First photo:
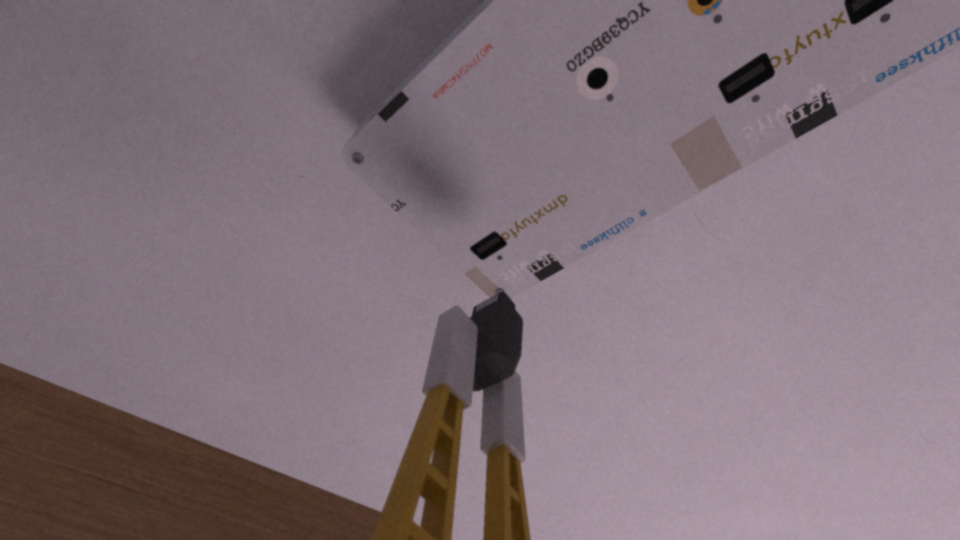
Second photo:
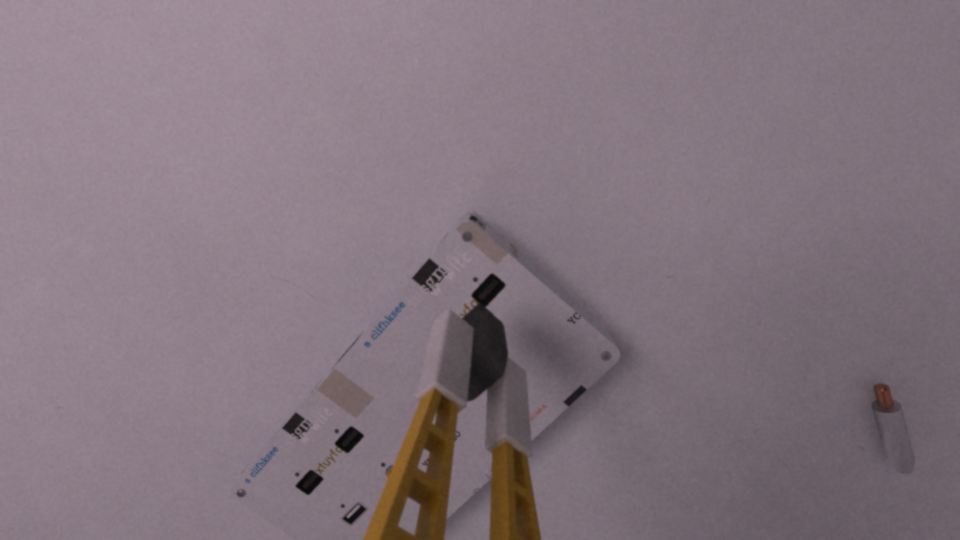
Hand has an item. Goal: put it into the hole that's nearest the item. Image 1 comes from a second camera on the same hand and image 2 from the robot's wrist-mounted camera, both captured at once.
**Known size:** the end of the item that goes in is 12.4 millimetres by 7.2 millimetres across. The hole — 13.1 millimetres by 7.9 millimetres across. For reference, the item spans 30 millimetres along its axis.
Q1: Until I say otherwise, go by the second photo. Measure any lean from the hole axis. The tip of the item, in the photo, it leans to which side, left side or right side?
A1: left

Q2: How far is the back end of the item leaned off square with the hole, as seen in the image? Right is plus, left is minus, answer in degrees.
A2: 4.4°

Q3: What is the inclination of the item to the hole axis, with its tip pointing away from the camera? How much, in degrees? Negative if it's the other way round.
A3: -7.5

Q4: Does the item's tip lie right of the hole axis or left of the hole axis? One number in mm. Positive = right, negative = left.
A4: -3.9

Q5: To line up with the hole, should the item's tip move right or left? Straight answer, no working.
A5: right

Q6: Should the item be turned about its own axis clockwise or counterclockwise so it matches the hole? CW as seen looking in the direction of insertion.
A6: counterclockwise

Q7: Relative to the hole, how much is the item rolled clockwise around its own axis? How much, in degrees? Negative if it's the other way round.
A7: 3.4

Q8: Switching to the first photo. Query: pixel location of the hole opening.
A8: (488, 246)

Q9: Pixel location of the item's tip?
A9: (494, 306)

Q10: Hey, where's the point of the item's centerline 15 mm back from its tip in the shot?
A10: (489, 336)

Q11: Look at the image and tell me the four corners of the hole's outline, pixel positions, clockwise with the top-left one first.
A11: (468, 248), (495, 230), (508, 244), (481, 261)

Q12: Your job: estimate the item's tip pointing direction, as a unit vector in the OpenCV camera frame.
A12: [0.12, -0.51, 0.85]

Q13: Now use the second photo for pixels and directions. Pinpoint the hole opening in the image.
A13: (488, 290)

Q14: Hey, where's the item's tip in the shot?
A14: (474, 320)

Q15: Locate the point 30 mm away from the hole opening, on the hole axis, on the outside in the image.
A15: (486, 319)

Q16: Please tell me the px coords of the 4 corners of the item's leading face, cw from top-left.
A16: (453, 326), (479, 301), (495, 315), (468, 339)

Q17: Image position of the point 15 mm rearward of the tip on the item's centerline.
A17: (474, 346)

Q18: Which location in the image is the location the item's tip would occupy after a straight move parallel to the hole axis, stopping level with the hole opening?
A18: (478, 290)

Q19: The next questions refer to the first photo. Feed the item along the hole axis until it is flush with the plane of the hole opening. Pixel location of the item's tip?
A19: (498, 247)

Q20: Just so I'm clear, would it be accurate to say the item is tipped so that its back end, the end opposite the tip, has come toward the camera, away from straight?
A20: Yes

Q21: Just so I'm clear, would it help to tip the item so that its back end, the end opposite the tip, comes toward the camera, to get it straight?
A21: No
